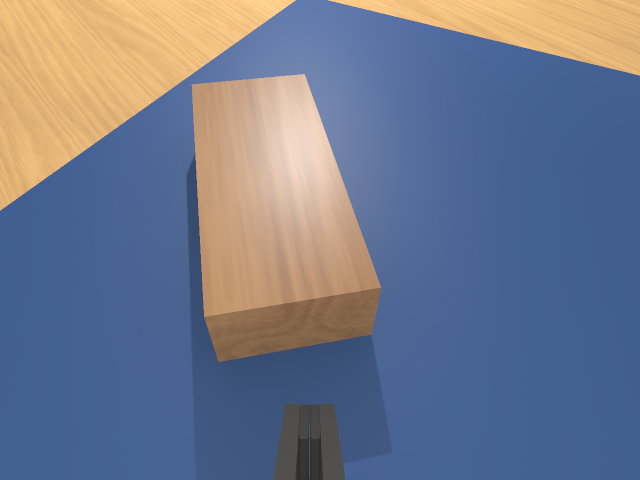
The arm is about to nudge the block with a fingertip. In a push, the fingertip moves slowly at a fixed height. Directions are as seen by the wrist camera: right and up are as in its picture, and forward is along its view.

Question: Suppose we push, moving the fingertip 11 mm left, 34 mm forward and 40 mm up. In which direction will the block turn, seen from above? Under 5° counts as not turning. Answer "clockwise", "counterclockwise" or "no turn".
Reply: no turn

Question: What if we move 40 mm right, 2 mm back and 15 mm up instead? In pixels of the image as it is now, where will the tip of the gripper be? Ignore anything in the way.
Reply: [461, 379]

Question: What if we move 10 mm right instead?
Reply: [347, 432]
